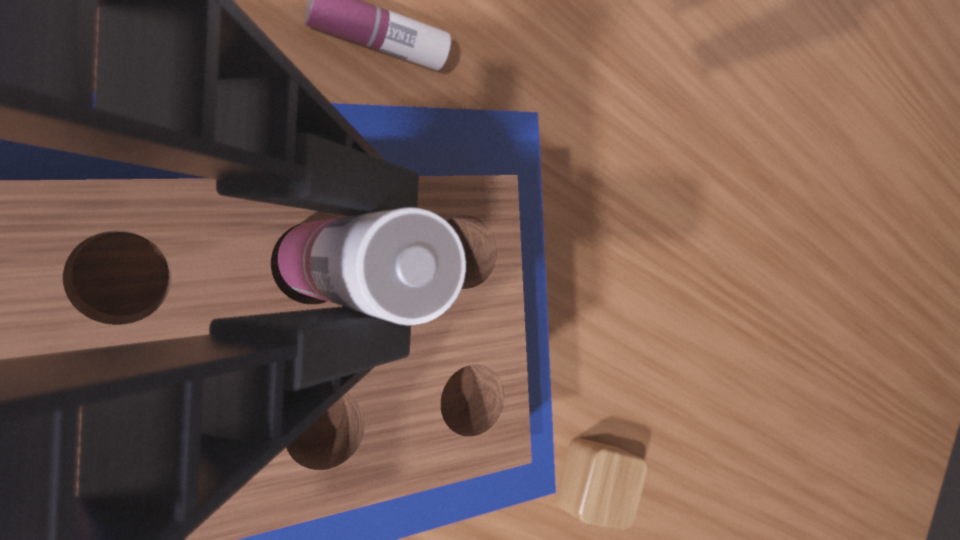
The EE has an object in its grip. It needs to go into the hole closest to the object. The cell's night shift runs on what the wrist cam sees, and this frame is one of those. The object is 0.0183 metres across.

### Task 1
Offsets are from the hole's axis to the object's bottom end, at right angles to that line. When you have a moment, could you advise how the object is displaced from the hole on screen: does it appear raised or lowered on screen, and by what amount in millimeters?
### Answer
Raised, 1.2 mm
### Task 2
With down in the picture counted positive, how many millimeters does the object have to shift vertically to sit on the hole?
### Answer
1.2 mm
